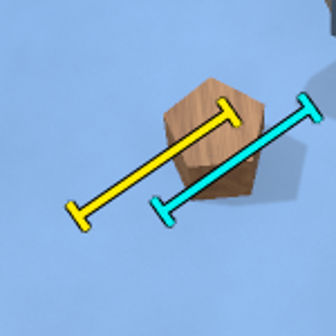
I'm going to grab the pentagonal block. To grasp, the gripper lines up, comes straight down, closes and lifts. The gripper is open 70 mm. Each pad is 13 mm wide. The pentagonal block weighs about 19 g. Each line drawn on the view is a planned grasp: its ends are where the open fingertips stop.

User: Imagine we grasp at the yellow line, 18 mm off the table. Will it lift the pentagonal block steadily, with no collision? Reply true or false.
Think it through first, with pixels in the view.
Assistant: Open fingertips: [78, 216] and [229, 112]
Way in: a finger hits the pentagonal block at [240, 102].
Answer: false
